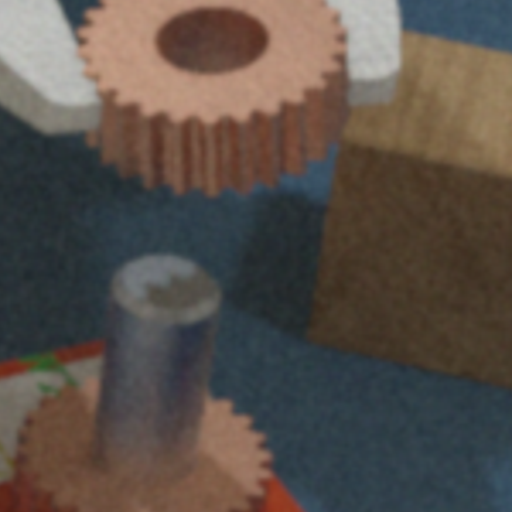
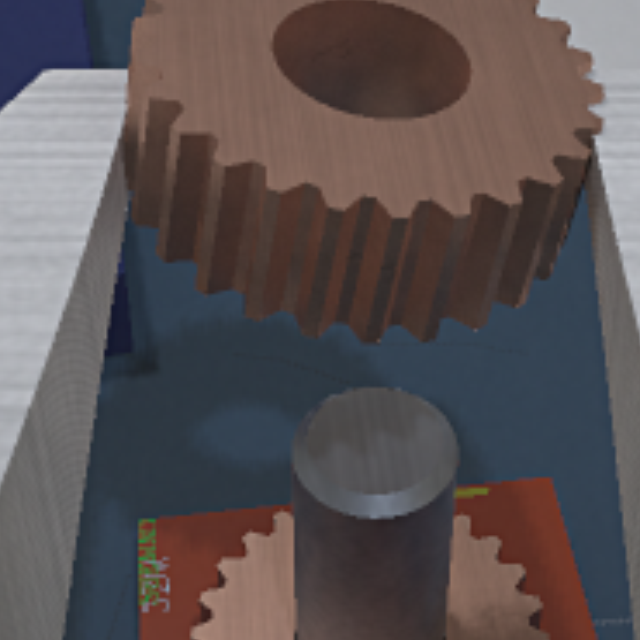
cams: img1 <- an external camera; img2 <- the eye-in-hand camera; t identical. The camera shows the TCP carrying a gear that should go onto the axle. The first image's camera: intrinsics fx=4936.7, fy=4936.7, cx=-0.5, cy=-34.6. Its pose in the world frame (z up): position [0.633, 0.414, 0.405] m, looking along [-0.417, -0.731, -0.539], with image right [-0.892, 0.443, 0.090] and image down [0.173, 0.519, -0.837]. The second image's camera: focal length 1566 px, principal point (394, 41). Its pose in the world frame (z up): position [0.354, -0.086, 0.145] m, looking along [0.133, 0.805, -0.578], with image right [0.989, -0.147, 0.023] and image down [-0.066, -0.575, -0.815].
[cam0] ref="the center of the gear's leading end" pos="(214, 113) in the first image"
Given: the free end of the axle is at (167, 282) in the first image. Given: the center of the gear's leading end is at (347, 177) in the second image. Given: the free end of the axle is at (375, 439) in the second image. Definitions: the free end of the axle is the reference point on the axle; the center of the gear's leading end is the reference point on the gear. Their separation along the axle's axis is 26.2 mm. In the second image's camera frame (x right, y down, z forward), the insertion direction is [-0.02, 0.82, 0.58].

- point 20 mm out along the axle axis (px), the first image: (185, 149)
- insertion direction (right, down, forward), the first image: [-0.09, 0.84, 0.54]
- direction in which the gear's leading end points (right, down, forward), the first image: [0.05, 0.81, 0.58]
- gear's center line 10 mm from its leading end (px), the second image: (370, 66)
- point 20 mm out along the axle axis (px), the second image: (379, 257)
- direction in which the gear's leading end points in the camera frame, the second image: [-0.17, 0.81, 0.57]
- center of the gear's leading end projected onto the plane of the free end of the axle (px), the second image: (345, 423)
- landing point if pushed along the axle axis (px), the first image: (190, 287)

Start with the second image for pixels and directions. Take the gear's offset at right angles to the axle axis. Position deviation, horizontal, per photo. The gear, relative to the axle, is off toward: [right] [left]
Left

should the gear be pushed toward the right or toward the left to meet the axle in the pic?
toward the right

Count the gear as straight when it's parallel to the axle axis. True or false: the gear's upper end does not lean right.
false

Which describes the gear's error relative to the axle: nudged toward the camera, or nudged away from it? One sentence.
It's nudged away from the camera.
